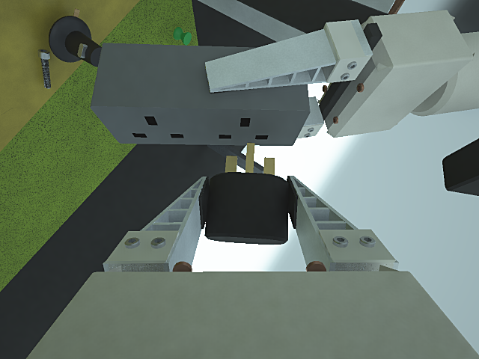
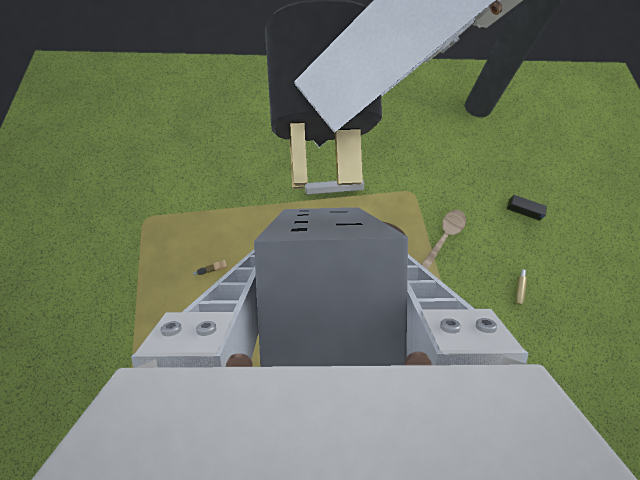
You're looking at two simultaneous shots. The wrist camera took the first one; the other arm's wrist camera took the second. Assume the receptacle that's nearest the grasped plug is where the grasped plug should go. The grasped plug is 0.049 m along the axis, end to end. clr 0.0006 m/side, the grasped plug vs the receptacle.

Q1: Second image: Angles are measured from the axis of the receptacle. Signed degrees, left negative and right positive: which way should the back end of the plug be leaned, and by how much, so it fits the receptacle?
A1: +2°

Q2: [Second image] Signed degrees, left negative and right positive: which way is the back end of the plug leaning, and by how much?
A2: -2°

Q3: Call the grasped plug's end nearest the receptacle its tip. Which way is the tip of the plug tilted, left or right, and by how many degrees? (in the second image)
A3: Right, 2 degrees

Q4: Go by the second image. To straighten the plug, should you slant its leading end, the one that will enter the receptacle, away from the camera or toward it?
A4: away

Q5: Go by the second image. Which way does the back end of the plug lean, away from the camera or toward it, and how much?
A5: Away from the camera, 4 degrees.

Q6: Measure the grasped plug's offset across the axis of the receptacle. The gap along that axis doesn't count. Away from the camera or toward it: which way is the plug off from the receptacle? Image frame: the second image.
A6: toward

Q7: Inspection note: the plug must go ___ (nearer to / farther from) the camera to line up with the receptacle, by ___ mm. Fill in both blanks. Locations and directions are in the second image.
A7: Farther from, 3.5 mm

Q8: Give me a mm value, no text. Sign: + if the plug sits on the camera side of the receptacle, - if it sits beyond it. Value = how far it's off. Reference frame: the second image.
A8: 3.5
